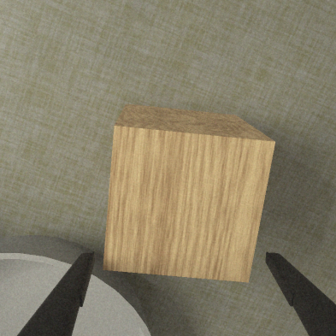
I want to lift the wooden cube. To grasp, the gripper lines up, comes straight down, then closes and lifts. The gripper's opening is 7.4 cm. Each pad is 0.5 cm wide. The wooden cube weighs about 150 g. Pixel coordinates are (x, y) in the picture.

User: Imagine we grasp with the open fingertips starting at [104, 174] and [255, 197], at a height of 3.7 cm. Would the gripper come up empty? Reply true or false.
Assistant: false
